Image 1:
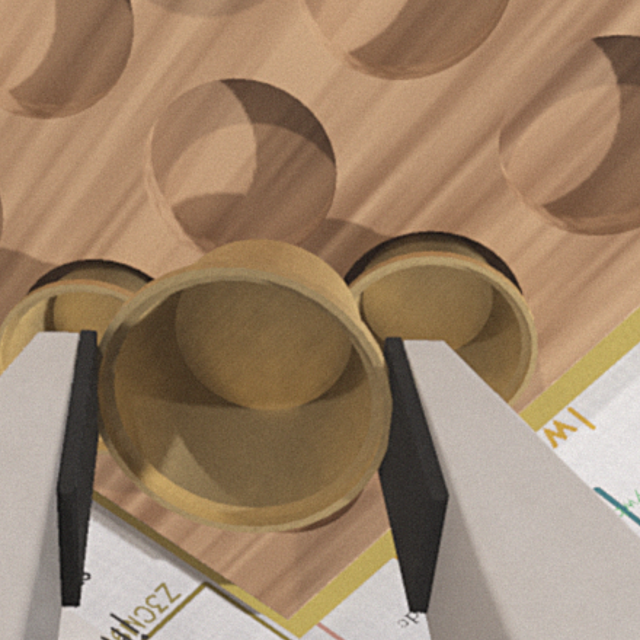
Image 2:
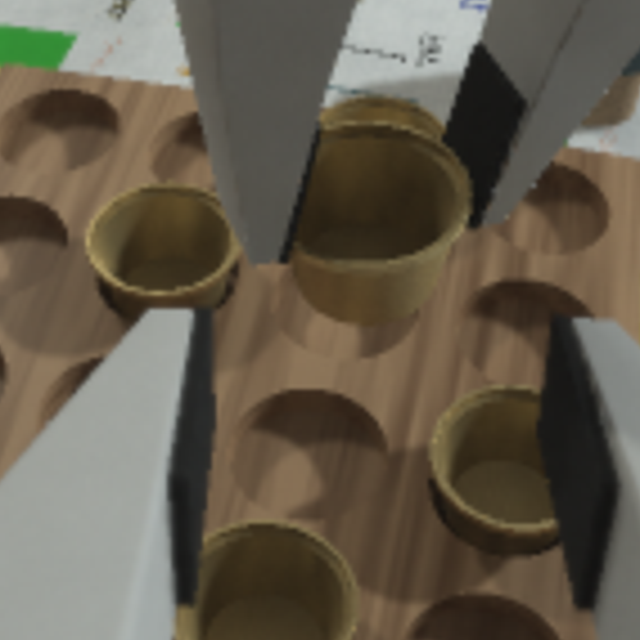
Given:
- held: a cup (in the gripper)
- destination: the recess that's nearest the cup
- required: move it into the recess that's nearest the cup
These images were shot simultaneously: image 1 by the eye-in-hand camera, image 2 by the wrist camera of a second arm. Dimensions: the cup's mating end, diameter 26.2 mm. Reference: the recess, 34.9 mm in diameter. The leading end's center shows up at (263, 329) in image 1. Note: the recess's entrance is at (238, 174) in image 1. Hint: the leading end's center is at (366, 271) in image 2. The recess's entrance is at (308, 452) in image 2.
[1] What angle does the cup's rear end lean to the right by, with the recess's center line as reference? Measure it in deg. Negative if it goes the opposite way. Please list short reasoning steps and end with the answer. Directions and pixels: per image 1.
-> Leading end at (263, 329)
20 mm back along its center line: (239, 402)
If it were straight, that would be at (247, 406)
The difference has a component of 8.4 px to the left
At about 8.28 px/mm, that's 8.4 / 8.28 = 1.0 mm
Its rear end leans asin(1.0 / 20) = 3° that way, so its leading end points to the right
=> -3
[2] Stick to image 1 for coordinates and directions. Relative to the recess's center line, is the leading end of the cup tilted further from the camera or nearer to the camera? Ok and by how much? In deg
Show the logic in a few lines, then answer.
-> Leading end at (263, 329)
20 mm back along its center line: (239, 402)
If it were straight, that would be at (247, 406)
The difference has a component of 2.2 px nearer to the camera
At about 6.98 px/mm, that's 2.2 / 6.98 = 0.3 mm
Its rear end leans asin(0.3 / 20) = 1° that way, so its leading end points further from the camera
=> Further, 1°
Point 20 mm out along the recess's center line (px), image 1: (223, 218)
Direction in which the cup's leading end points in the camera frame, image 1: [0.20, -0.45, 0.87]
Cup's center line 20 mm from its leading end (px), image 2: (366, 194)
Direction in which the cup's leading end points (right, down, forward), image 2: [0.02, 0.64, 0.77]
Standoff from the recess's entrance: 55.2 mm
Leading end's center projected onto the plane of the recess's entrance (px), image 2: (352, 439)
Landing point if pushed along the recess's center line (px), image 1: (295, 182)
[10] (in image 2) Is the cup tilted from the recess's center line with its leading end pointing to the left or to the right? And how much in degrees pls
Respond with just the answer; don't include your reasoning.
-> Right, 3°
